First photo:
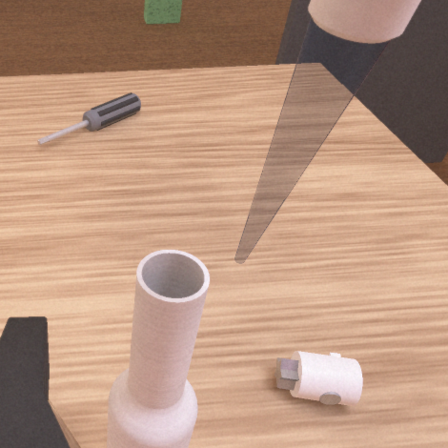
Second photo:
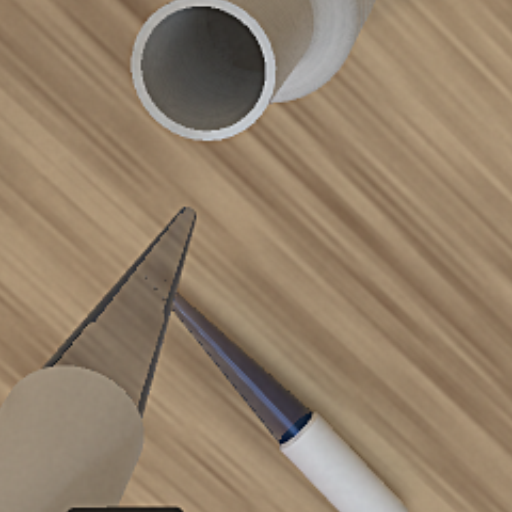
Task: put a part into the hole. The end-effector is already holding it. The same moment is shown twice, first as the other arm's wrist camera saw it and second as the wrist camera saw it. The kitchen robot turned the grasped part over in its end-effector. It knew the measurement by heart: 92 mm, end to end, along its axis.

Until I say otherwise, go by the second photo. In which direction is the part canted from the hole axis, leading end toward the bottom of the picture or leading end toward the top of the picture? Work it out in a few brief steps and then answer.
Leading end at (187, 215)
50 mm back along its center line: (87, 401)
If it were straight, that would be at (95, 343)
The difference has a component of 60.3 px toward the bottom of the picture
At about 9.81 px/mm, that's 60.3 / 9.81 = 6.1 mm
Its rear end leans asin(6.1 / 50) = 7° that way, so its leading end points toward the top of the picture
So: Up
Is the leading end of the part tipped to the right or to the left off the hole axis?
Right
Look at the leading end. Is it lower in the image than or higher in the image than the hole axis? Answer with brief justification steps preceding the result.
Leading end at (187, 215), hole at (203, 69)
Gap along the axis ≈ 16.1 mm
Pushed straight in, it lands at (208, 186)
Its miss has a component of 117.8 px toward the bottom of the picture
Scale that way ≈ 7.24 px/mm
Offset = 117.8 / 7.24 = 16.3 mm
So: Lower
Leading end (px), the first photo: (239, 259)
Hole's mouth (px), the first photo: (172, 274)
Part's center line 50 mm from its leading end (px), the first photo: (338, 52)
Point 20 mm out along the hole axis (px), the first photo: (181, 217)
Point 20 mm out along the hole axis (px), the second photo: (176, 93)
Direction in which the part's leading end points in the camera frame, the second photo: [0.03, -0.41, 0.91]
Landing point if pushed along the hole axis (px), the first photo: (226, 304)
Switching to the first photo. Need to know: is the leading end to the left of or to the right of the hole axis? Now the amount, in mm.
Right, 15.0 mm
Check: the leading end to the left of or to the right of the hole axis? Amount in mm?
Right, 15.0 mm
